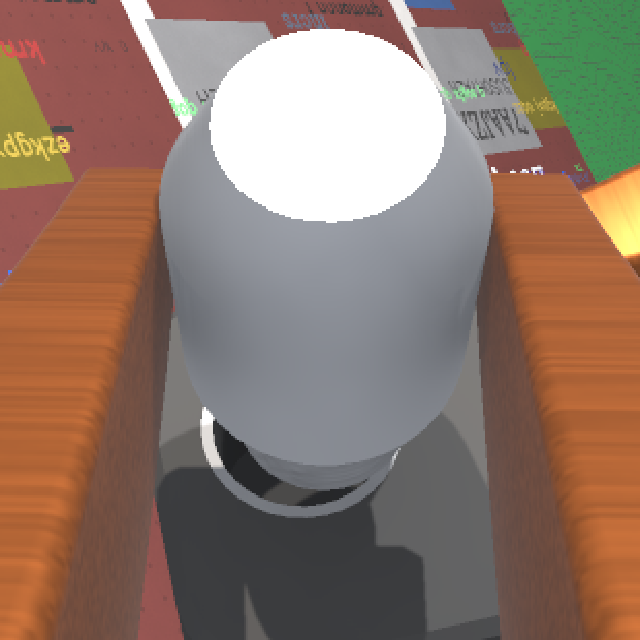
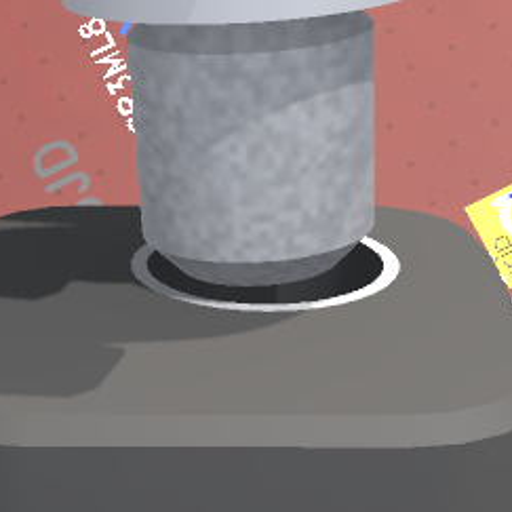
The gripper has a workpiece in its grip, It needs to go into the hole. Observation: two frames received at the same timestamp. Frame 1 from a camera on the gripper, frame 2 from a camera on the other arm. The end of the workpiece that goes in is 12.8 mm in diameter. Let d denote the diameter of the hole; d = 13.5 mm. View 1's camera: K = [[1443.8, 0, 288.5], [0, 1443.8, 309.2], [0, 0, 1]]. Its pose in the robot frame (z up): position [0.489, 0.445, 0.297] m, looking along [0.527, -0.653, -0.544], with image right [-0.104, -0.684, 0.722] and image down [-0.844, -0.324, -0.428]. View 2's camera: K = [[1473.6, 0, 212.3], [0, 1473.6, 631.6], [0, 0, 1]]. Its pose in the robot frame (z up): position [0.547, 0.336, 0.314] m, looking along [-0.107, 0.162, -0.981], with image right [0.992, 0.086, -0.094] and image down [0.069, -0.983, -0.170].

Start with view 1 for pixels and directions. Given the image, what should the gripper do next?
Swing the workpiece's back end 3° away from the camera, pivoting on its tip. Shift the workpiece 0.16 cm left. Then guide it straight in.
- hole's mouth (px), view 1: (301, 424)
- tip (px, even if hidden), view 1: (322, 419)
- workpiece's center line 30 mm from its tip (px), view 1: (326, 204)
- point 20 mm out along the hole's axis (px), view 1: (299, 280)
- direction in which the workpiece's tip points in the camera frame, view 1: [0.01, 0.48, 0.88]
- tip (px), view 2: (259, 258)
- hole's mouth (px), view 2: (264, 262)
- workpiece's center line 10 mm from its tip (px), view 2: (251, 70)
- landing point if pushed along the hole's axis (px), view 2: (259, 272)
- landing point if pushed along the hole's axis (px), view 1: (322, 424)
